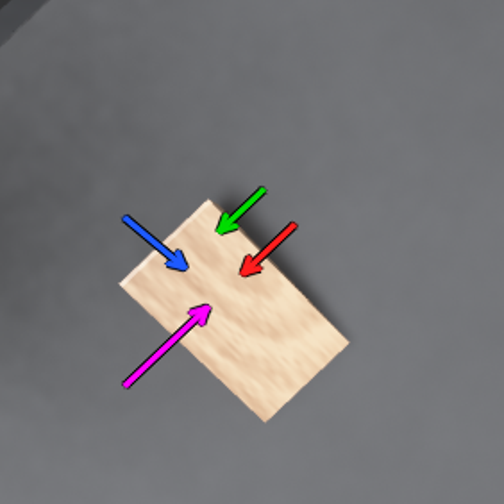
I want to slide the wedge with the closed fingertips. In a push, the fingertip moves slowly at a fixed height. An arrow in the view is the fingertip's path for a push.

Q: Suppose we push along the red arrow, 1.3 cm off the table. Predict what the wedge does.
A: It slides along with almost no turn.
